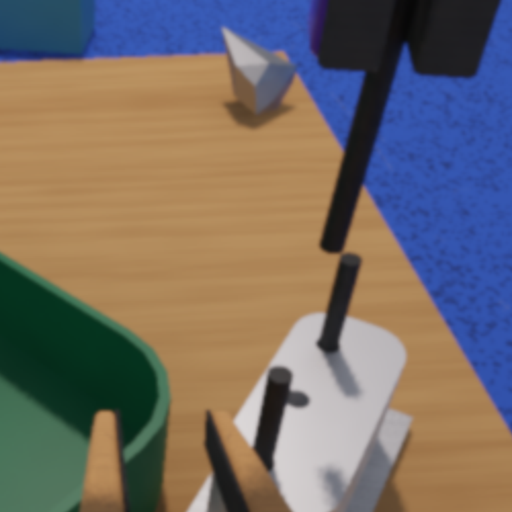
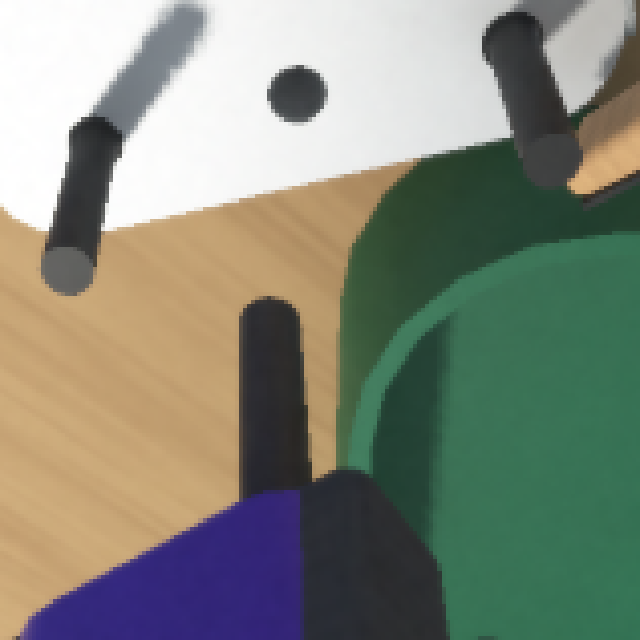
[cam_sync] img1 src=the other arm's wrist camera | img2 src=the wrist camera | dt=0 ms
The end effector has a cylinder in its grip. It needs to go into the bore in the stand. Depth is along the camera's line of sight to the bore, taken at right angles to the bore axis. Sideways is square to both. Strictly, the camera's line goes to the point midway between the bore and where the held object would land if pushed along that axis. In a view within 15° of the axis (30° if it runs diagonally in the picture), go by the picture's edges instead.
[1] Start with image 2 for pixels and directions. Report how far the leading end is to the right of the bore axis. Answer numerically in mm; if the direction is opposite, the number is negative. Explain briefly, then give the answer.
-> Leading end at [269, 324], bore at [297, 94]
Gap along the axis ≈ 37.5 mm
Pushed straight in, it lands at [270, 112]
Its miss has a component of 27.6 px to the left
Scale that way ≈ 10.6 px/mm
Offset = 27.6 / 10.6 = 2.6 mm
So: -2.6

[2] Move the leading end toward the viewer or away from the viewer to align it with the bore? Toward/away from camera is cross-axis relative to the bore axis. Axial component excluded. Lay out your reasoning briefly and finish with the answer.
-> Image 2: leading end at [269, 324], bore at [297, 94]
Image 1: leading end at [331, 246], bore at [297, 399]
Let g be the gap along the axis, d the offset away from image 2's camera, and s the offset to the right in image 2
s ≈ -2.6 mm
In image 2 it looks 16.1 mm out along the axis: 0.39 g + 0.92 d + 0.02 s = 16.1
In image 1 it looks 29.0 mm out along the axis: 0.72 g + 0.28 d - 0.64 s = 29.0
Solving: g = 37.3 mm, d = 1.8 mm
So: toward

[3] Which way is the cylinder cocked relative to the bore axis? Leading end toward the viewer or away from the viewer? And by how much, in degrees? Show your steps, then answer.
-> Leading end at [269, 324]
10 mm back along its center line: [272, 396]
If it were straight, that would be at [269, 401]
The difference has a component of 5.0 px toward the viewer
At about 11.95 px/mm, that's 5.0 / 11.95 = 0.4 mm
Its rear end leans asin(0.4 / 10) = 2° that way, so its leading end points away from the viewer
So: 2° away
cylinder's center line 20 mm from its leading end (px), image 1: [358, 151]
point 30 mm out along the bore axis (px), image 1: [324, 288]
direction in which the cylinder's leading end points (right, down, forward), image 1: [0.00, 0.69, 0.72]
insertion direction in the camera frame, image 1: [0.01, 0.72, 0.69]
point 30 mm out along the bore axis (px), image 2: [302, 253]
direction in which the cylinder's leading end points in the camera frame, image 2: [0.01, -0.63, 0.78]
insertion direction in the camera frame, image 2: [0.03, -0.66, 0.75]
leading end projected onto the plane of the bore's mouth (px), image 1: [297, 388]

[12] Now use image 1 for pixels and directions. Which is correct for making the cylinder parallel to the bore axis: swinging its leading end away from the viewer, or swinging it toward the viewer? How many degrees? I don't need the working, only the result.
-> 2° toward

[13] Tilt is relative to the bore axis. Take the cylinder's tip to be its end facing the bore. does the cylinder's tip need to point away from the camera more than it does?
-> no

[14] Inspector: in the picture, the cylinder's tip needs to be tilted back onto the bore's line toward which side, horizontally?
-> Right

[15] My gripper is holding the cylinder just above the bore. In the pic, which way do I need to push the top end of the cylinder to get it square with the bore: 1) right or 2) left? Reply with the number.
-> 2
